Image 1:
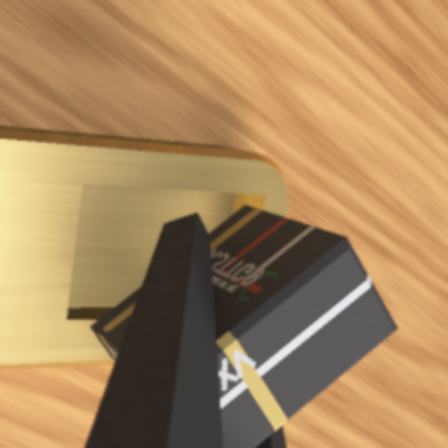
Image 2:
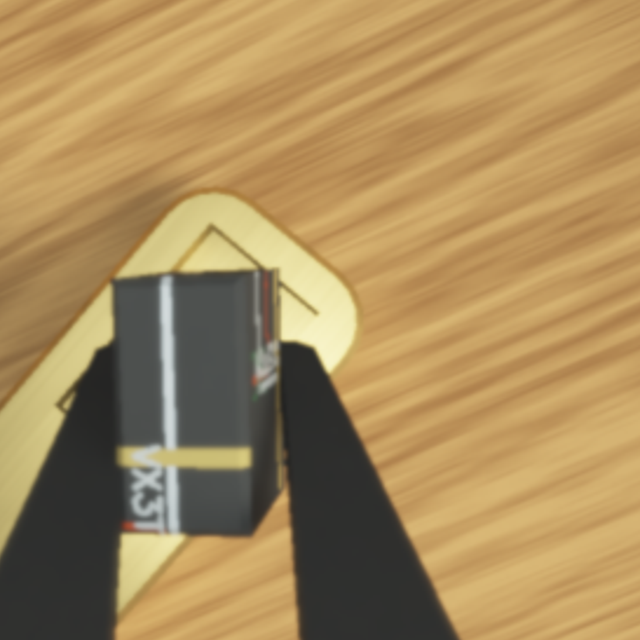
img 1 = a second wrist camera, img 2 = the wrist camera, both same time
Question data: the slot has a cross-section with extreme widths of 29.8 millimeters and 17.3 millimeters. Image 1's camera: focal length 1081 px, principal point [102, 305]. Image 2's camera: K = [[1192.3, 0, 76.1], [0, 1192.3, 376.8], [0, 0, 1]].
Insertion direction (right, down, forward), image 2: [0.16, 0.04, 0.99]
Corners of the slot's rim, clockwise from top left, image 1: [82, 184], [266, 195], [247, 316], [66, 320]
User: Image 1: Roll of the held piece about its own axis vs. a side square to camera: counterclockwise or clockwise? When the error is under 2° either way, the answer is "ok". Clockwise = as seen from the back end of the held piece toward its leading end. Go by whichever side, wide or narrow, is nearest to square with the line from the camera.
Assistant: Clockwise
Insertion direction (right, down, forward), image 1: [-0.53, -0.24, 0.81]
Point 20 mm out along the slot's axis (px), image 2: [171, 349]
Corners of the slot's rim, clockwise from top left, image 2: [210, 221], [320, 312], [158, 498], [53, 405]
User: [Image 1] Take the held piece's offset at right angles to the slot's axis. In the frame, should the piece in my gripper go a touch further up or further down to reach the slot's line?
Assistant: up
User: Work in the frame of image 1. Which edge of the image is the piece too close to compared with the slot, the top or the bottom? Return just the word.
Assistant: bottom
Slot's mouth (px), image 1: [170, 255]
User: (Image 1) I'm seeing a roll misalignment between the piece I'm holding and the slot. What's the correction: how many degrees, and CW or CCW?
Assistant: 41° CW
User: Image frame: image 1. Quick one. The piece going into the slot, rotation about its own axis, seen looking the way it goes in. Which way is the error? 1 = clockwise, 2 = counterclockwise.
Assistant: 2
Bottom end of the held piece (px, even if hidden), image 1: [191, 302]
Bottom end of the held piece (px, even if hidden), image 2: [226, 378]
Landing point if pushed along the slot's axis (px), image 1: [174, 295]
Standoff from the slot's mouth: 3.8 mm
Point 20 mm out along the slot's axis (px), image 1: [269, 290]
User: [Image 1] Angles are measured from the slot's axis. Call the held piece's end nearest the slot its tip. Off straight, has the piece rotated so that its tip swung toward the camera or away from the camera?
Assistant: Away from the camera
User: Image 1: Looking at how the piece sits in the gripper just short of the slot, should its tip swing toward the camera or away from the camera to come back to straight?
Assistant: Its tip should swing 12° toward the camera.
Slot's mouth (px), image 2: [184, 359]
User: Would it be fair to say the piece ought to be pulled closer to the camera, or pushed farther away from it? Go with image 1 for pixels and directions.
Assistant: pulled
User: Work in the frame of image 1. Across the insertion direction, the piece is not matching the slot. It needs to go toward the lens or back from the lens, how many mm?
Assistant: Toward the lens, 3.0 mm.
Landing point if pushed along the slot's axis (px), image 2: [227, 380]
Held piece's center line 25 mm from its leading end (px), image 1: [285, 355]
